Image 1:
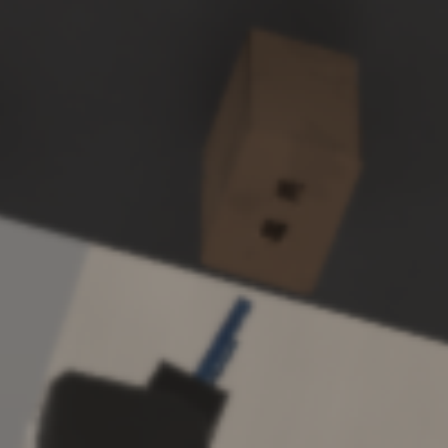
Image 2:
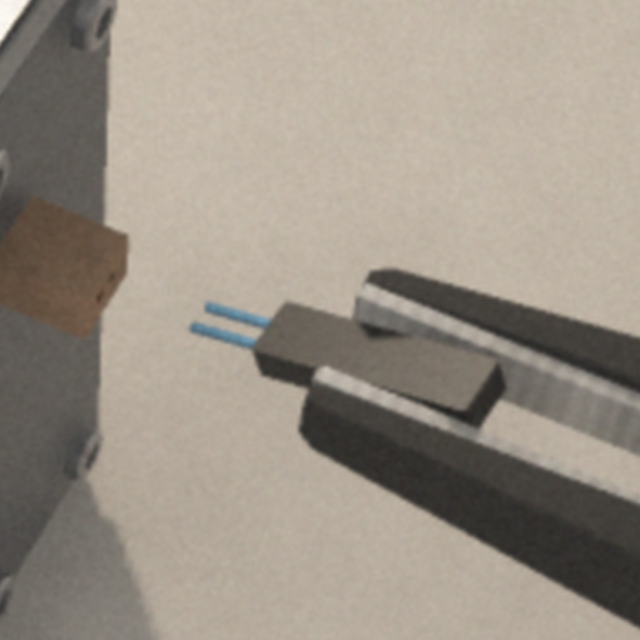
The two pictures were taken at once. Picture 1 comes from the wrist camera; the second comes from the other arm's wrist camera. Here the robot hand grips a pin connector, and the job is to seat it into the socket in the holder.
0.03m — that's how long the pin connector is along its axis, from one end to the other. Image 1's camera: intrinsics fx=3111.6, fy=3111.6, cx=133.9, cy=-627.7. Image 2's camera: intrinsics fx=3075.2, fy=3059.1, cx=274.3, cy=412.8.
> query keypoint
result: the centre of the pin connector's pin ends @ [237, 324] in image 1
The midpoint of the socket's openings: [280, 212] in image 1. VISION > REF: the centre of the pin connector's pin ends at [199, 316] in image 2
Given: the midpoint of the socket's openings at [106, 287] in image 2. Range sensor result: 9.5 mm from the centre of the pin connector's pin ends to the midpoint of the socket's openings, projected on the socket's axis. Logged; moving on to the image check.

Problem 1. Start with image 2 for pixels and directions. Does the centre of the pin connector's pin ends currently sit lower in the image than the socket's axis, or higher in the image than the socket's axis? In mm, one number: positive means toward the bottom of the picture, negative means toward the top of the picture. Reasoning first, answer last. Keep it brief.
Tip at [199, 316], socket at [106, 287]
Gap along the axis ≈ 9.5 mm
Pushed straight in, it lands at [104, 277]
Its miss has a component of 8.1 px toward the top of the picture
Scale that way ≈ 11.05 px/mm
Offset = 8.1 / 11.05 = 0.7 mm
Answer: -0.7
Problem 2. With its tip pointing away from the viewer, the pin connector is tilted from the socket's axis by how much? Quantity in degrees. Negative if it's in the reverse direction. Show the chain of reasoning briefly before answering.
If it were straight, the pin connector would be seen about 77° from end-on
It's seen about 58° from end-on
Its tail end leans 77 - 58 = 19° toward the viewer, so its tip points away from the viewer
Answer: 19
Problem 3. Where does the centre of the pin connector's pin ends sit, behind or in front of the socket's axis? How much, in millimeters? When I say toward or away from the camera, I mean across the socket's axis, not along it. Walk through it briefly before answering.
Image 2: tip at [199, 316], socket at [106, 287]
Image 1: tip at [237, 324], socket at [280, 212]
Let g be the gap along the axis, d the offset away from image 2's camera, and s the offset downward in image 2
s ≈ -0.7 mm
In image 2 it looks 8.6 mm out along the axis: 0.97 g + 0.25 d = 8.6
In image 1 it looks -2.2 mm across the axis (right is positive): 0.97 d + 0.26 s = -2.2
Solving: g = 9.4 mm, d = -2.1 mm
Answer: In front, 2.1 mm
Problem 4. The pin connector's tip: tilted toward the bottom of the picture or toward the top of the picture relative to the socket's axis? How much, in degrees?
Down, 5 degrees
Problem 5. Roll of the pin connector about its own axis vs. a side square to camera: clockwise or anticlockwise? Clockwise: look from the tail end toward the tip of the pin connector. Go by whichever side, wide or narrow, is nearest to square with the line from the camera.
Clockwise
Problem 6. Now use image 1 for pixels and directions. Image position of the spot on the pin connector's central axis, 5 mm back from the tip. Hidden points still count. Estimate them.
[201, 385]
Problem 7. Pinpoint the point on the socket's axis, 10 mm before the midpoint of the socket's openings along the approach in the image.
[282, 333]
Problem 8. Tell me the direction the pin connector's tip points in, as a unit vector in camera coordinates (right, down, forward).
[0.37, -0.32, 0.87]
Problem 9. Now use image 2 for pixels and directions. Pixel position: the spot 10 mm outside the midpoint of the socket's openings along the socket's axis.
[206, 328]
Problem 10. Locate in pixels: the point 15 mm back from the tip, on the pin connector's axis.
[340, 357]
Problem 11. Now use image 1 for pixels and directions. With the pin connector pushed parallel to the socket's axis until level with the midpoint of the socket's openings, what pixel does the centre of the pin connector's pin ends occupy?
[238, 210]
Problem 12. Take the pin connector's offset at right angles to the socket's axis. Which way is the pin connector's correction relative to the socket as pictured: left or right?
Right
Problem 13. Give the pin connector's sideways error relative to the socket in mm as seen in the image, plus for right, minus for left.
-2.2 mm
